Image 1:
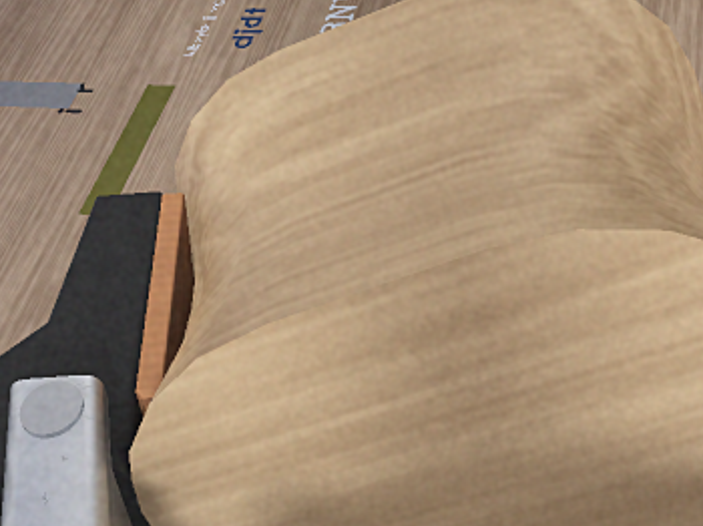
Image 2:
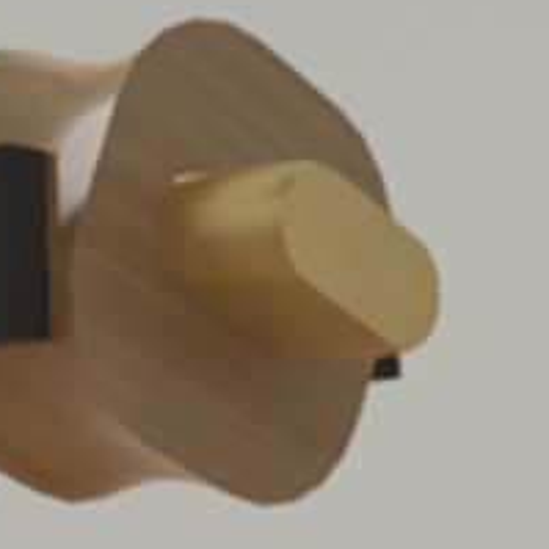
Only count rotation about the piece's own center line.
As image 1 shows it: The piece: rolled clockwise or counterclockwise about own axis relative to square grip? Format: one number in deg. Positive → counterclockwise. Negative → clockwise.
20

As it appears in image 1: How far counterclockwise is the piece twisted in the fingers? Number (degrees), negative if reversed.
20

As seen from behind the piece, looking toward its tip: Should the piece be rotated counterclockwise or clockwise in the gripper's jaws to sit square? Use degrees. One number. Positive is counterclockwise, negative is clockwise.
-20

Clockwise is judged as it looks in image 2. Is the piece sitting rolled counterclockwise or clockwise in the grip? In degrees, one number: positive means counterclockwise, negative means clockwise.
-20
